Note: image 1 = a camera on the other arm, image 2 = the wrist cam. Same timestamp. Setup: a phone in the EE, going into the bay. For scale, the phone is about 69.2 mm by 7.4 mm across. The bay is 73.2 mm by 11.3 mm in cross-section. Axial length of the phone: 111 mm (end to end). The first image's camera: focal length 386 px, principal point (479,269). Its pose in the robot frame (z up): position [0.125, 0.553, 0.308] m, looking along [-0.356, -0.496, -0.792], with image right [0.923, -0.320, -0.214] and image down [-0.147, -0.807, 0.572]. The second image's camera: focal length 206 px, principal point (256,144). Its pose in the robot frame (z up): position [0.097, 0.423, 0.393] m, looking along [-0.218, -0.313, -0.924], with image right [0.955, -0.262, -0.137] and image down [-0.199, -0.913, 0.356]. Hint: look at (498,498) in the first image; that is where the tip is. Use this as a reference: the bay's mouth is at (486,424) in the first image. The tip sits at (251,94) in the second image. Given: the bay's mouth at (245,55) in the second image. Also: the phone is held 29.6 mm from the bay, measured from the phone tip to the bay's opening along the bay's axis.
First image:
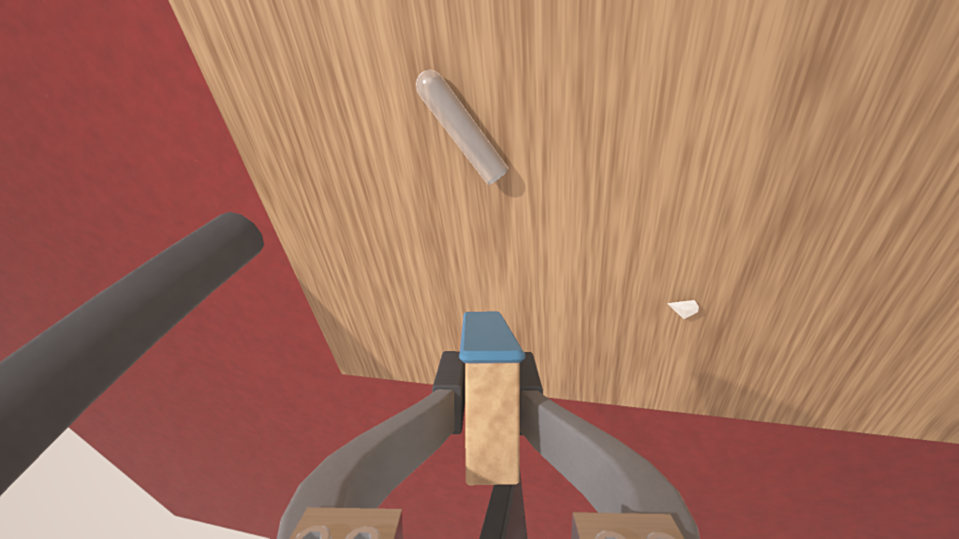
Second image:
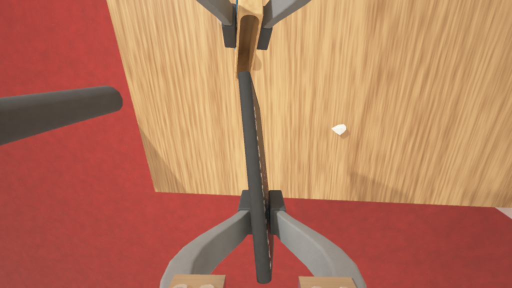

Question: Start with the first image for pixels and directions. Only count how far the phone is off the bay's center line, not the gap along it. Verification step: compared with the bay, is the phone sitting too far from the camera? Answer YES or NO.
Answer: YES
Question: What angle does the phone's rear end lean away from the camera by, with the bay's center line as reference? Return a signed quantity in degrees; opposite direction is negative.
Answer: 3
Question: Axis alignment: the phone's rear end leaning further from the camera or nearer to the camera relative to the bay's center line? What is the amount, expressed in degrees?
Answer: 3° further
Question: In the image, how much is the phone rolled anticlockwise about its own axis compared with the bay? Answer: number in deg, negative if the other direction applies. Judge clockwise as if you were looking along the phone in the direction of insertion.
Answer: 14
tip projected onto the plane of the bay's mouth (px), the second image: (251,58)
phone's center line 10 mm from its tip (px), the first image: (501,524)
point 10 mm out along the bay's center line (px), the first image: (486,451)
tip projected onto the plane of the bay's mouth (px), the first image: (498,420)
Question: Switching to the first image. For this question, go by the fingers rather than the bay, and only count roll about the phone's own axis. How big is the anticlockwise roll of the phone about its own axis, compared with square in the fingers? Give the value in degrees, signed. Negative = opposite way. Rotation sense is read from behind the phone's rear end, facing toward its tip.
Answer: 5
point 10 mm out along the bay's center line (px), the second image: (245,67)
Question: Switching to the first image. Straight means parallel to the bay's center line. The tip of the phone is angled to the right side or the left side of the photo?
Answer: It is angled to the left side.
